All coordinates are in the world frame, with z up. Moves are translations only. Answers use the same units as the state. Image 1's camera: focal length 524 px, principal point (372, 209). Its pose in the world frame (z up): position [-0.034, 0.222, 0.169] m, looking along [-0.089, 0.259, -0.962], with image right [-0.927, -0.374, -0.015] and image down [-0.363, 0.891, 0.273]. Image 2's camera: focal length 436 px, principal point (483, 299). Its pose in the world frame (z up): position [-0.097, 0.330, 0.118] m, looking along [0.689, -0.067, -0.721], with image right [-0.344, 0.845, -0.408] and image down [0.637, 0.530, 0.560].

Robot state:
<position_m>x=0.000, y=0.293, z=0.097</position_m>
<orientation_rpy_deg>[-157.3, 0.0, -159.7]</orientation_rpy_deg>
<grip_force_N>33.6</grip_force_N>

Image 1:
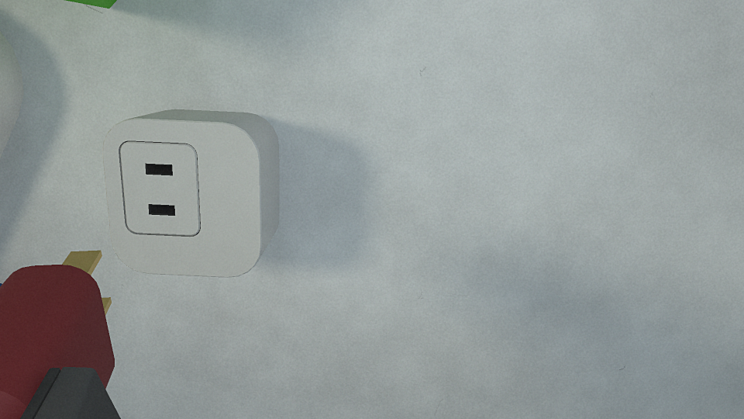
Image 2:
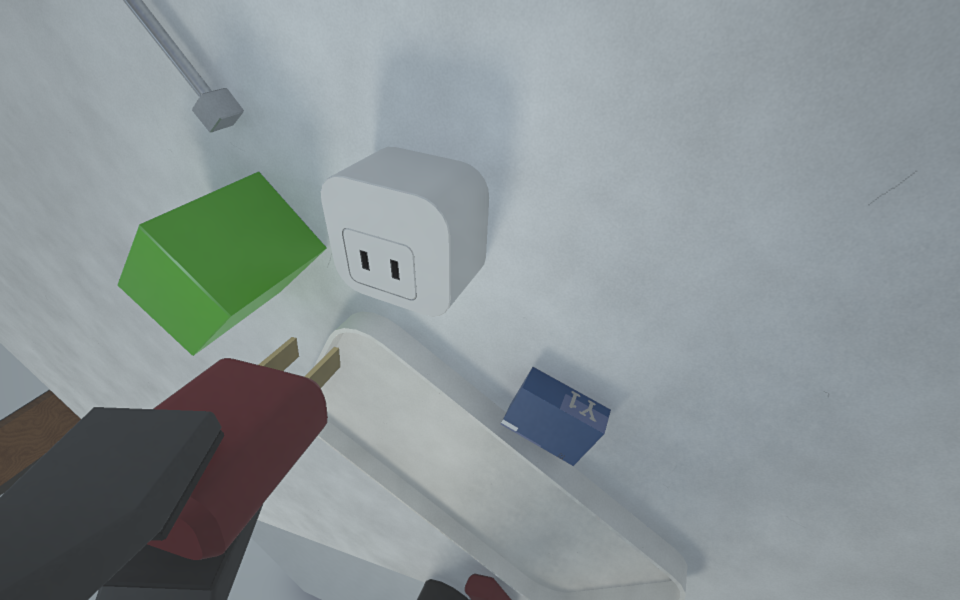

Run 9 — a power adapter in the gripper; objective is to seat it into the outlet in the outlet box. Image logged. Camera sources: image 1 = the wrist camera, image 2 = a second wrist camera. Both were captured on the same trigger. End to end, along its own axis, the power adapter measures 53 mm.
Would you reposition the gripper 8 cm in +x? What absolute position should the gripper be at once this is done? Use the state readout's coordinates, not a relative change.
x=0.080, y=0.293, z=0.097
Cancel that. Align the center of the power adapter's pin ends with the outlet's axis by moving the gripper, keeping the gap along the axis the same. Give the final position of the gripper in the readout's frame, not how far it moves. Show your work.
Now at x=0.000, y=0.293, z=0.097
Move by x=0.004, y=-0.009, z=0.000
x: 0.000 + 0.004 = 0.004
y: 0.293 - 0.009 = 0.284
z: 0.097 + 0.000 = 0.097
Answer: x=0.004, y=0.284, z=0.097
